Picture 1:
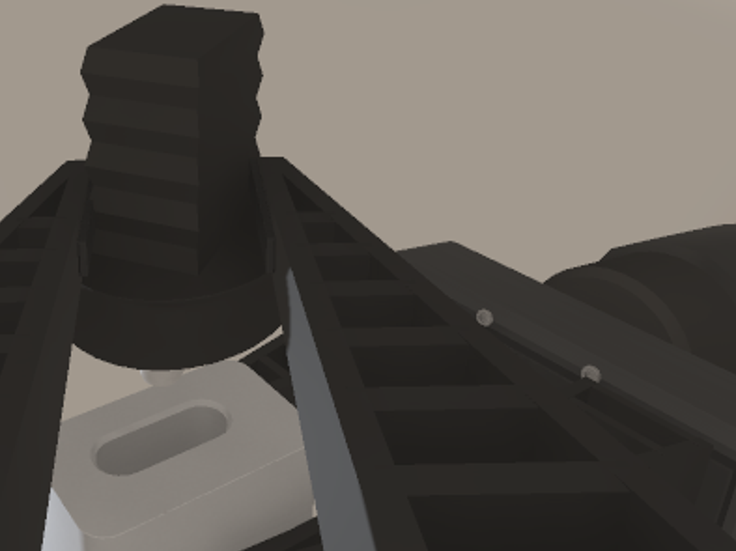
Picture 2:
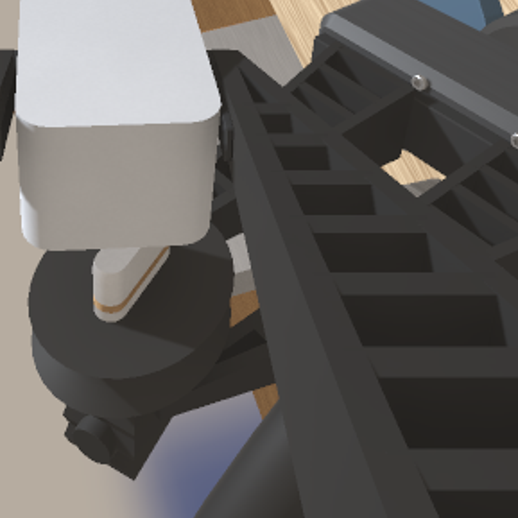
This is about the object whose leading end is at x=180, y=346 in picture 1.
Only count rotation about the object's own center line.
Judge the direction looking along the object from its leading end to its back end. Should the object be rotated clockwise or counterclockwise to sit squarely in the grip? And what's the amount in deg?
clockwise, 23.2°

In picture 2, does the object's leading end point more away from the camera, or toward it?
toward

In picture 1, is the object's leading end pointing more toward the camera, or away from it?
away
